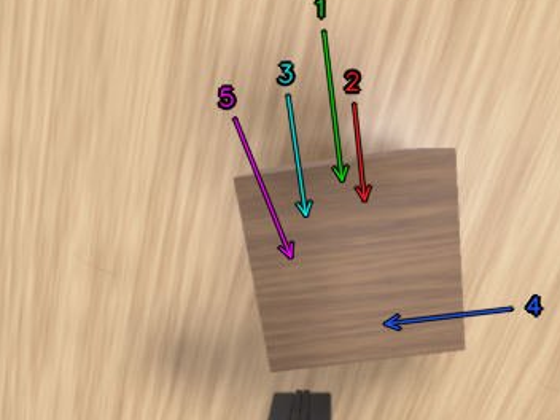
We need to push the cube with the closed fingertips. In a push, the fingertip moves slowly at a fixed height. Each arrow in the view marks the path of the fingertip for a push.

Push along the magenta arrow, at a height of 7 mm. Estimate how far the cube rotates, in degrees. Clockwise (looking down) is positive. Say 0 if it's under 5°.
-41
